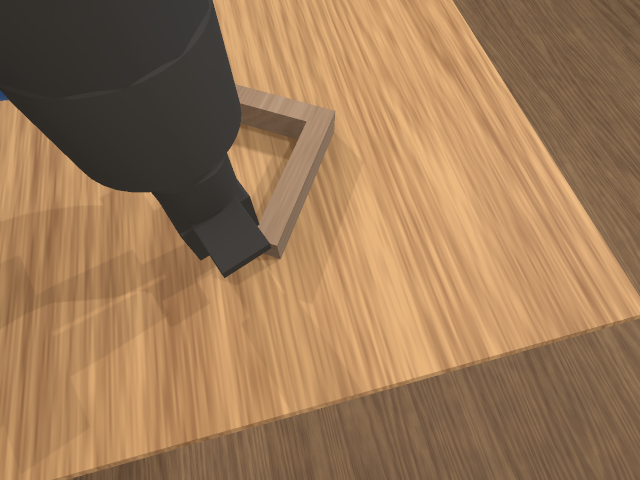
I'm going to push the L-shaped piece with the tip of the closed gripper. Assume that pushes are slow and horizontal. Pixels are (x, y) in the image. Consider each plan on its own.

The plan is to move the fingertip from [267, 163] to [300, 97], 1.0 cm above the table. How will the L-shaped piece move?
It slides along with almost no turn.

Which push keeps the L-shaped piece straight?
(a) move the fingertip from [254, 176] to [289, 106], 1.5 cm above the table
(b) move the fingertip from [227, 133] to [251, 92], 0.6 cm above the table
(a)

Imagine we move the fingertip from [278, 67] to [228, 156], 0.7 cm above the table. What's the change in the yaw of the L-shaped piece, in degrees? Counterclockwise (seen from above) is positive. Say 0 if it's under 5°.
39
